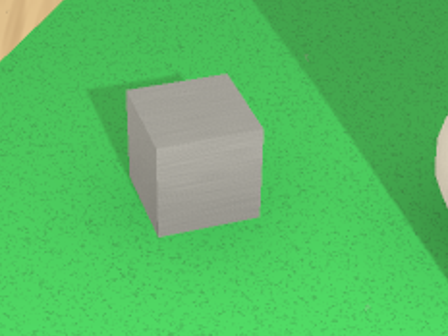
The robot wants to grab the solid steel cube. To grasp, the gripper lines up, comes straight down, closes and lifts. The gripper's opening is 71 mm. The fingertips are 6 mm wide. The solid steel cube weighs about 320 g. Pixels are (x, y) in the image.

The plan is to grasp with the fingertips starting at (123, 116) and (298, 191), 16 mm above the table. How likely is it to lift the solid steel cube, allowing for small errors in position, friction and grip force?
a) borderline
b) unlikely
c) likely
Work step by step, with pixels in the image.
Way in: clear.
The fingers overlap it by 19 mm from their tips.
Width at the pads: 43 mm
Once gripped, the pads press on it about 15° from head-on.
Weight: about 320 g
Center of mass: (193, 154), 6 mm horizontally from the middle of where it's gripped
The pads can hold that.
Answer: c
